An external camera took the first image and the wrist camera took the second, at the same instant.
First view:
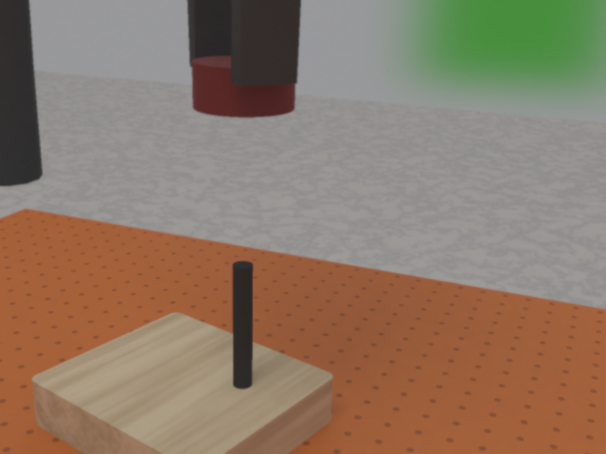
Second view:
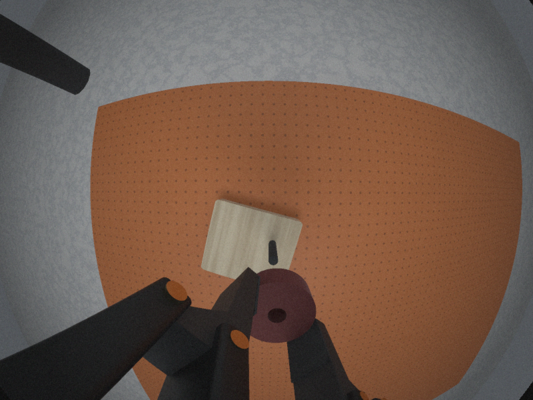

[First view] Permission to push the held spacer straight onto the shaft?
Yes. It's lined up and straight, so guide it straight on.
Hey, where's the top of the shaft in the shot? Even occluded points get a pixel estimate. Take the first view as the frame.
(242, 264)
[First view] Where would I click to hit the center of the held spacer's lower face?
(243, 108)
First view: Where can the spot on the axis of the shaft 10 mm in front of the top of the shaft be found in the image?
(242, 236)
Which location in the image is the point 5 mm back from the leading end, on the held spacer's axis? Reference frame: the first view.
(244, 92)
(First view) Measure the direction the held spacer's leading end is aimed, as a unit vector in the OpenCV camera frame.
[-0.02, 0.95, 0.33]
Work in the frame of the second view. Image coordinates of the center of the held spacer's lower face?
(276, 298)
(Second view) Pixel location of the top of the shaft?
(273, 260)
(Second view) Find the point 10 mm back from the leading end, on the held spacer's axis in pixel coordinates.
(276, 309)
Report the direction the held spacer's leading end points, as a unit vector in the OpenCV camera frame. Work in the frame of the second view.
[0.02, -0.02, 1.00]
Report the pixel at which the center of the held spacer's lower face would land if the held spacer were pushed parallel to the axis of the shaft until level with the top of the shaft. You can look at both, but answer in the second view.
(273, 260)
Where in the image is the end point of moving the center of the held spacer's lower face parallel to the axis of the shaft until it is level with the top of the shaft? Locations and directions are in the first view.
(243, 264)
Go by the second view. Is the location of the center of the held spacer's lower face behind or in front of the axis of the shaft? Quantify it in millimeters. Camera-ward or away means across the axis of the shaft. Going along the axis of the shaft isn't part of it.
in front, 0.1 mm
